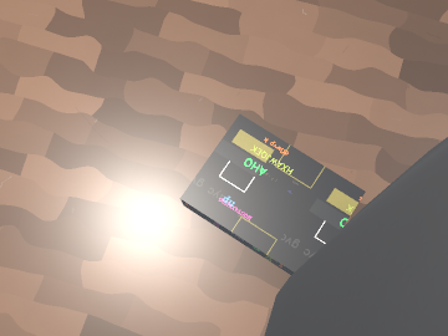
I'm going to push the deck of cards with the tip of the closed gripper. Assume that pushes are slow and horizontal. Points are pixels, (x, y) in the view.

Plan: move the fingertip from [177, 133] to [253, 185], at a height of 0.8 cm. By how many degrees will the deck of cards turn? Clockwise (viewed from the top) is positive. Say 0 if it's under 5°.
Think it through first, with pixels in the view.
In the view, it goes mostly right.
The center of mass is at [272, 198].
The push's line passes through the center of mass.
Pushing right, through the center of mass, slides it with almost no turn.
Answer: 0
